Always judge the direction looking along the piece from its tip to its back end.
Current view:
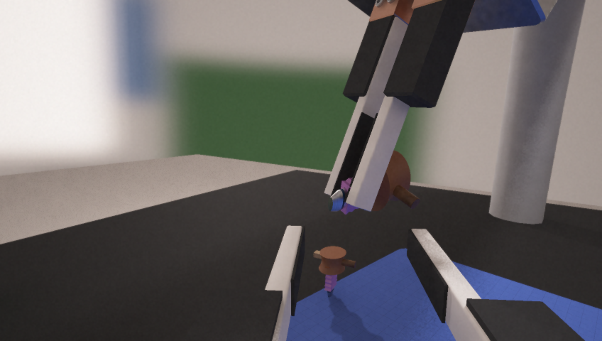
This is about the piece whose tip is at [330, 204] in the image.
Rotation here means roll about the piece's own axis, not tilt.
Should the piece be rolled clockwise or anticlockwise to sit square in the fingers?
anticlockwise
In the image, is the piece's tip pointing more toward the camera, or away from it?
toward
